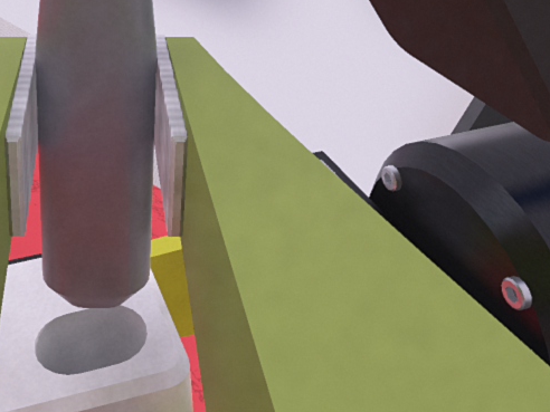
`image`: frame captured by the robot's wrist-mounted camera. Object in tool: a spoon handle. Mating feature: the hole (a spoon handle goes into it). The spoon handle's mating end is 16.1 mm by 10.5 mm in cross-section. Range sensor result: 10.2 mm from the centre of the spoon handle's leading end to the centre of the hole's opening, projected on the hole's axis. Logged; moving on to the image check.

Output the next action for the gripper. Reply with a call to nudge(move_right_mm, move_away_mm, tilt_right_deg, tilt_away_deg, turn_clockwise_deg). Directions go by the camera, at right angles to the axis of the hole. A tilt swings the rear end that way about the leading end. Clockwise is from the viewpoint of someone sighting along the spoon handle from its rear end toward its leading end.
nudge(-1.7, 1.8, -6, 1, -12)
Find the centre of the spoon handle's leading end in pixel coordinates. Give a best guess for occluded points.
(96,292)
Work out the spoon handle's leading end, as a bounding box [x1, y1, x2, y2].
[64, 277, 128, 308]
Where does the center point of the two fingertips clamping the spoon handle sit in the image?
(96,74)
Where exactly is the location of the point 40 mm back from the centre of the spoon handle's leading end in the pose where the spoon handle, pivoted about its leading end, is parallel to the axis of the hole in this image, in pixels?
(64,51)
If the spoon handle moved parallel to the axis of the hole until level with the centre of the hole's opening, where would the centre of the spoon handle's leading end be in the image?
(102,344)
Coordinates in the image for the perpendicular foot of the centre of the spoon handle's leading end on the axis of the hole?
(83,286)
